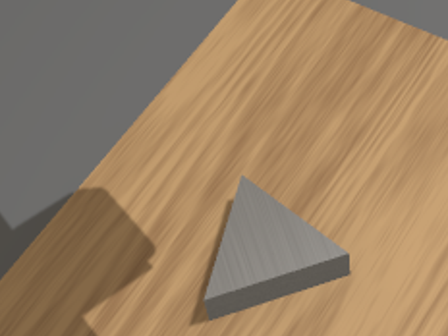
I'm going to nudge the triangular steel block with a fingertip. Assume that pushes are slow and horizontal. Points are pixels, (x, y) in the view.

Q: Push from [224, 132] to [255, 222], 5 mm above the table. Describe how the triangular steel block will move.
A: It slides along with almost no turn.
